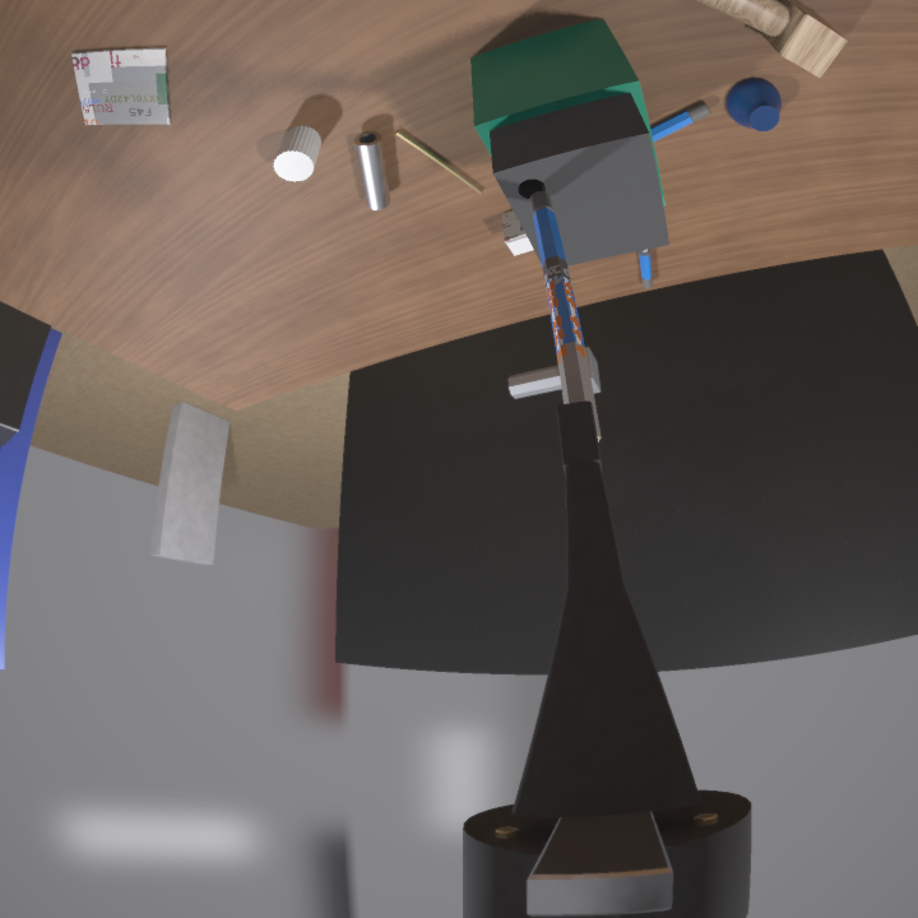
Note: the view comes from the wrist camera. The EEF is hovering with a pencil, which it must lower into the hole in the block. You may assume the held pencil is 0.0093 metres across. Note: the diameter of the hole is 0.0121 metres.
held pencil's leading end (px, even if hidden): [540, 198]
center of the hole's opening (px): [532, 189]
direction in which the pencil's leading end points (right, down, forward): [0.00, -0.88, 0.48]
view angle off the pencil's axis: 32.6 degrees
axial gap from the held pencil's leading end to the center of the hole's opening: 3 mm
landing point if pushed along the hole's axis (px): [539, 194]
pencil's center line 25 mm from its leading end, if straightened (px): [546, 239]
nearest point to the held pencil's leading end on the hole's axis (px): [532, 193]
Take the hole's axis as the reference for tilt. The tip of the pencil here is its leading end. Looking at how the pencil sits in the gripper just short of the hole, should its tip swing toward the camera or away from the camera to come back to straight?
Its tip should swing 10.2° toward the camera.
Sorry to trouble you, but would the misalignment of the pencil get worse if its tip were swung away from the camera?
Yes
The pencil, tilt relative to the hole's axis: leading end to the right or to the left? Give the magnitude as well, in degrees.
2.0 degrees left
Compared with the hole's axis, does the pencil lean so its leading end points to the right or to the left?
left
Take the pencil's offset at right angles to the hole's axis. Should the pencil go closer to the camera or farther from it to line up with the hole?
Closer
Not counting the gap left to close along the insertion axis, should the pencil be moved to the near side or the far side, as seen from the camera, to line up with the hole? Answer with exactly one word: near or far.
near
